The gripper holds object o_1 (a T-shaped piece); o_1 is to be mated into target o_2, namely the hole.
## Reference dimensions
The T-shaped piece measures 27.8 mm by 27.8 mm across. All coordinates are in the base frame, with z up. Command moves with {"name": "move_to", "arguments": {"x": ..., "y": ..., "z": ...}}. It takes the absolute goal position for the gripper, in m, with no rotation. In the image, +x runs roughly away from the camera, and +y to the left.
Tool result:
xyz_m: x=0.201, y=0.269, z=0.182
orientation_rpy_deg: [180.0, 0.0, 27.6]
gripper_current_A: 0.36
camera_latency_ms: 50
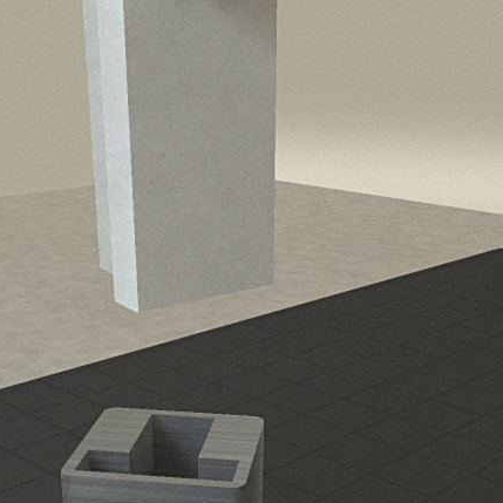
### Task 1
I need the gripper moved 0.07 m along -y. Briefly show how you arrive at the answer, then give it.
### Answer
Now at x=0.201, y=0.269, z=0.182
Move by x=0.000, y=-0.070, z=0.000
x: 0.201 + 0.000 = 0.201
y: 0.269 - 0.070 = 0.199
z: 0.182 + 0.000 = 0.182
So: {"name": "move_to", "arguments": {"x": 0.201, "y": 0.199, "z": 0.182}}
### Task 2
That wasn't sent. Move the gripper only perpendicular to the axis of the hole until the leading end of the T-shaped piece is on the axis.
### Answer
{"name": "move_to", "arguments": {"x": 0.201, "y": 0.269, "z": 0.182}}
